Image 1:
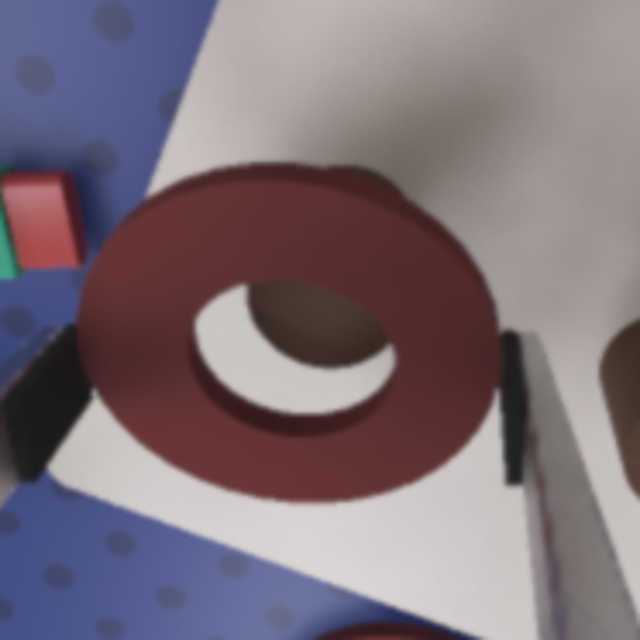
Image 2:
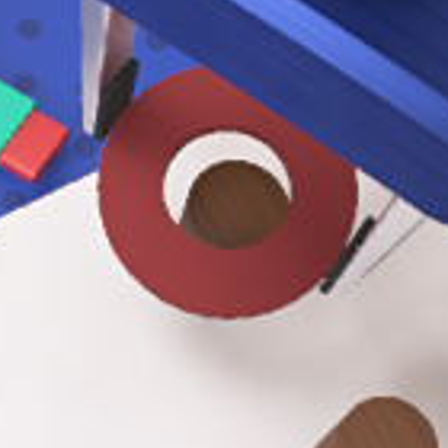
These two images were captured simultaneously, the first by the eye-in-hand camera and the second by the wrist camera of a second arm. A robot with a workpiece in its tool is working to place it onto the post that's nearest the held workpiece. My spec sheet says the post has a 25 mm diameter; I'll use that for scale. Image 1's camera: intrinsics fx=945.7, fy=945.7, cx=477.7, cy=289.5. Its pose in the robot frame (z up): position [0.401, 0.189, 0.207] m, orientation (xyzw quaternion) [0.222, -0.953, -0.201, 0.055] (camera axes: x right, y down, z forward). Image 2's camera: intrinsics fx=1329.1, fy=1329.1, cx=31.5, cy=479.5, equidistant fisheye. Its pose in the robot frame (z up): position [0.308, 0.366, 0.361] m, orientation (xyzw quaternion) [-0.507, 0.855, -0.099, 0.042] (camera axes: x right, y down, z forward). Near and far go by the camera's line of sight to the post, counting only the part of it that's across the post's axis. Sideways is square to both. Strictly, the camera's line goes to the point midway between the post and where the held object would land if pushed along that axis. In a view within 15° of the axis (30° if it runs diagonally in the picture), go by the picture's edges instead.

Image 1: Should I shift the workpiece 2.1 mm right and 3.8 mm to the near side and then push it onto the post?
Not yet. Tilt the workpiece's back end 4° left and 12° to the near side, pivoting on its leading end. Then make that move, and guide it straight on.
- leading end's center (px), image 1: (297, 340)
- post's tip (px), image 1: (326, 298)
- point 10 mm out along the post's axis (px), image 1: (317, 327)
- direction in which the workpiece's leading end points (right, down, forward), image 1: [0.00, -0.59, 0.81]
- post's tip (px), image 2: (239, 206)
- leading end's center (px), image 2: (227, 192)
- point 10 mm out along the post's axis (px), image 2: (246, 189)
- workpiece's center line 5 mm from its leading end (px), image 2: (228, 187)
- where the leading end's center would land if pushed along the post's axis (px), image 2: (221, 207)
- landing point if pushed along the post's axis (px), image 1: (306, 315)

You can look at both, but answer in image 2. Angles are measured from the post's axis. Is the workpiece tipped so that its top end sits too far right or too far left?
left
